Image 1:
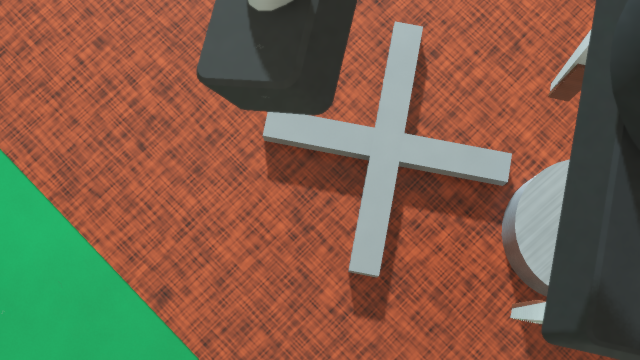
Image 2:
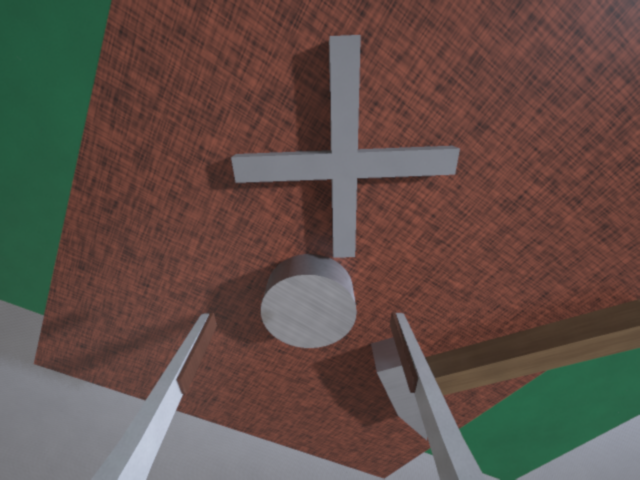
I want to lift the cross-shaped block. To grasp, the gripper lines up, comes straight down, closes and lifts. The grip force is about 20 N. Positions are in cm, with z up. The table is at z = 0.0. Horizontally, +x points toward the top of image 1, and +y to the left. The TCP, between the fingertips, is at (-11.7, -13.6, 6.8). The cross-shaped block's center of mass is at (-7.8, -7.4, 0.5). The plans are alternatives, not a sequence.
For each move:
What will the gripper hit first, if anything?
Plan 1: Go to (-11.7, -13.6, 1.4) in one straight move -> Nothing
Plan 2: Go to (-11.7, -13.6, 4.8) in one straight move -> Nothing
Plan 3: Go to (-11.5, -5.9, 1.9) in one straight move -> Nothing
